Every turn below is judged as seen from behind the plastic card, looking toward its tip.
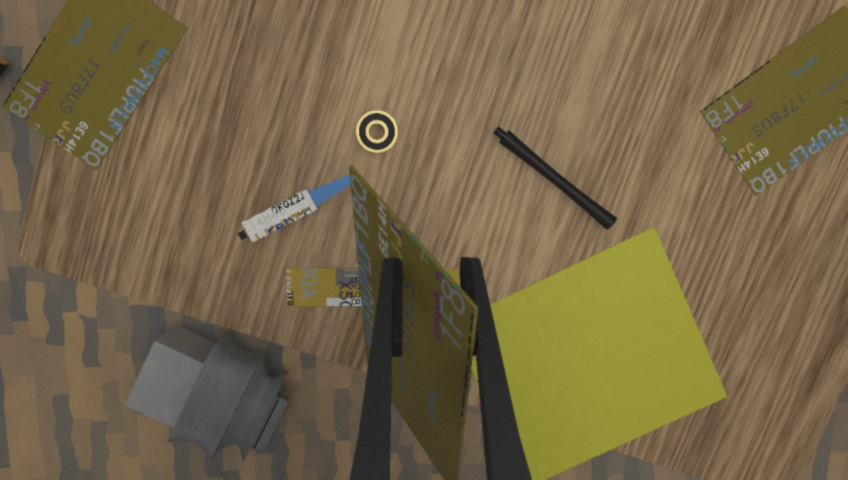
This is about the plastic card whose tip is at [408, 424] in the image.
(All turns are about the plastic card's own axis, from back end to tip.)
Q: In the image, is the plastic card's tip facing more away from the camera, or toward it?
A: Away
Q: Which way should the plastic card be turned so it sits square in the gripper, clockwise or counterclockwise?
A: Clockwise
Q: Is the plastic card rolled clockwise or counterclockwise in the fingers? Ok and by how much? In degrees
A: 31° counterclockwise
